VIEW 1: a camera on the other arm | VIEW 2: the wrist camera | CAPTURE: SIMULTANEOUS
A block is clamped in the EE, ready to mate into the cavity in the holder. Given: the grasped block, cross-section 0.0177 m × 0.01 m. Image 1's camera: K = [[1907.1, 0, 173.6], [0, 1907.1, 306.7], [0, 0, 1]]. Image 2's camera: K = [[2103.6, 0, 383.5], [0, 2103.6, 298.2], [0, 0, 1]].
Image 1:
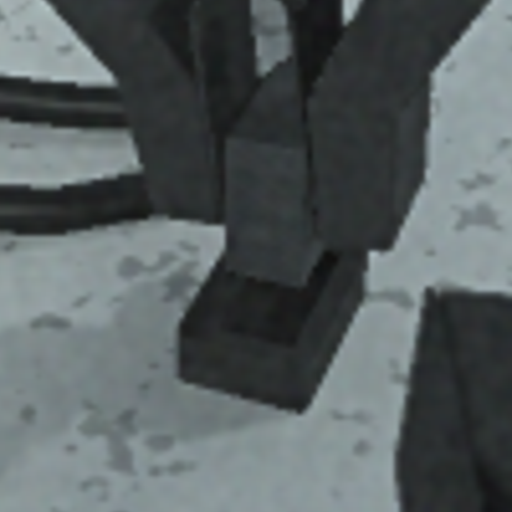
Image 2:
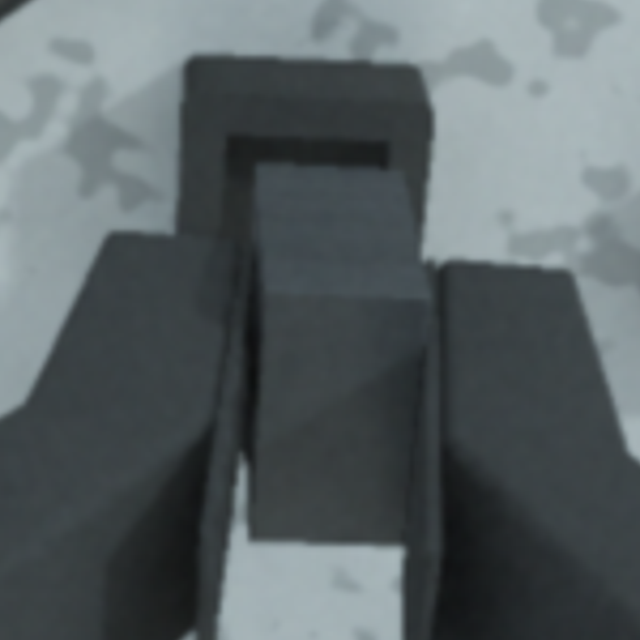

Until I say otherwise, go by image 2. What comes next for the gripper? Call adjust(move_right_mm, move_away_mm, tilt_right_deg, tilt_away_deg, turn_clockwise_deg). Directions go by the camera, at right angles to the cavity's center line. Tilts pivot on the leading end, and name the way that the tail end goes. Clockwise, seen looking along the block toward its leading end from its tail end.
adjust(-1.2, 1.5, 1, 2, 0)
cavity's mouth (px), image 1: [274, 288]
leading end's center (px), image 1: [287, 239]
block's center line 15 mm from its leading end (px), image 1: [289, 141]
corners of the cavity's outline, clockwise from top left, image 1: [257, 233], [342, 254], [292, 347], [204, 324]
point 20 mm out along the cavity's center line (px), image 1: [279, 164]
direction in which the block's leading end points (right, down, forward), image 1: [0.02, 0.77, 0.64]
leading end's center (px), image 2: [320, 283]
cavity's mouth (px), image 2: [299, 261]
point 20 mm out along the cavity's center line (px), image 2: [318, 396]
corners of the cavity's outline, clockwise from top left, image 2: [225, 134], [391, 141], [368, 380], [212, 375]
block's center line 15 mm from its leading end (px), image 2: [332, 383]
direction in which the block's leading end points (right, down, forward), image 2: [-0.08, -0.43, 0.90]
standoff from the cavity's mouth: 7.1 mm
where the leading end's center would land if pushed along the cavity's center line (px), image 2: [313, 240]
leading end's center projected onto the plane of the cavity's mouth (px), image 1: [285, 282]
